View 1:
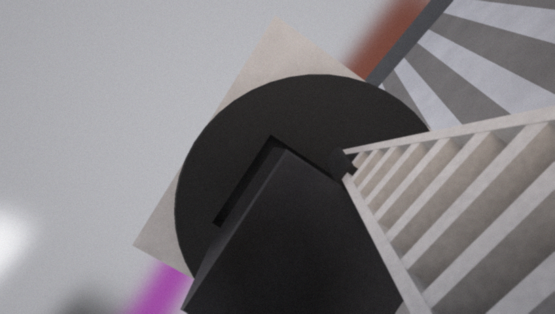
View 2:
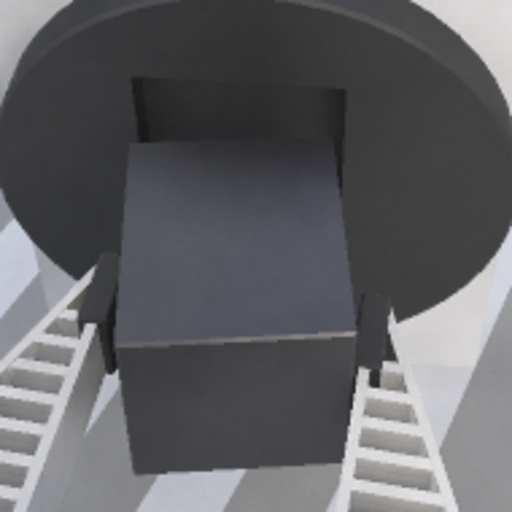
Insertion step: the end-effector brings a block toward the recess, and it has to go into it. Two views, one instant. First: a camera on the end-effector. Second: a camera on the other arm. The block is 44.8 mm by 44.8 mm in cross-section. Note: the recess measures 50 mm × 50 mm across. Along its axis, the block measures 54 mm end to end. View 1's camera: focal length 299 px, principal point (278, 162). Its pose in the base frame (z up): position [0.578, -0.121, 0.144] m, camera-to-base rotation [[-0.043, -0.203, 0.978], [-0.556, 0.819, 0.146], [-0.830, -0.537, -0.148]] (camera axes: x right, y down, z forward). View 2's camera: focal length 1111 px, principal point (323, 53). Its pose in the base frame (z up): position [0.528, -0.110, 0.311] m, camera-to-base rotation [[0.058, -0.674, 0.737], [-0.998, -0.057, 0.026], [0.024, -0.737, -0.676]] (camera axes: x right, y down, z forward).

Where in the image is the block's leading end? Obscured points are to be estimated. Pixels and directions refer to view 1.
(288, 221)

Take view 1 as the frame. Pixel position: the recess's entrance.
(285, 207)

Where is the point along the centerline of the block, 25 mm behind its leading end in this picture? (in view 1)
(296, 240)

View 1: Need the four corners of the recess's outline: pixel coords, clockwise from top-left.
(270, 134), (359, 192), (299, 274), (211, 222)

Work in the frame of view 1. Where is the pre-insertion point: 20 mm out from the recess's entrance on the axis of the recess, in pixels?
(288, 225)

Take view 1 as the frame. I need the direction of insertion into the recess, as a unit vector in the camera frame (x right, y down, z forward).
[-0.04, -0.20, 0.98]

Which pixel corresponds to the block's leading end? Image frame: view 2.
(233, 207)

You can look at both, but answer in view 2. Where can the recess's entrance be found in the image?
(241, 155)

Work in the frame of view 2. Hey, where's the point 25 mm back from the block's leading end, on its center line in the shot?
(236, 292)

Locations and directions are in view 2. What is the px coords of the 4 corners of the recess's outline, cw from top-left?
(130, 76), (346, 88), (339, 226), (148, 214)

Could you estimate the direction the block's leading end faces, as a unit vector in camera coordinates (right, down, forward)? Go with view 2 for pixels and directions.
[-0.08, -0.63, 0.77]

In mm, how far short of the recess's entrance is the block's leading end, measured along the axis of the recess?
16.1 mm

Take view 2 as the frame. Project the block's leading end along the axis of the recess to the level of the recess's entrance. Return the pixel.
(241, 156)

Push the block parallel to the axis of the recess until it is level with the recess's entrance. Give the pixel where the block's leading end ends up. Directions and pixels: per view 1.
(286, 207)

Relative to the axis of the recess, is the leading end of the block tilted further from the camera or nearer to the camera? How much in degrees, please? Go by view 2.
4.3° further

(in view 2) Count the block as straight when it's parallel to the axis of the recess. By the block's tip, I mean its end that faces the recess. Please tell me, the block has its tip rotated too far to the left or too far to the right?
Too far to the left.

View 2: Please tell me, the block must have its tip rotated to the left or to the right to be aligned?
To the right.

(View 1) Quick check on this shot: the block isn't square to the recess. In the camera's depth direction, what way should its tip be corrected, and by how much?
Toward the camera, 7.9°
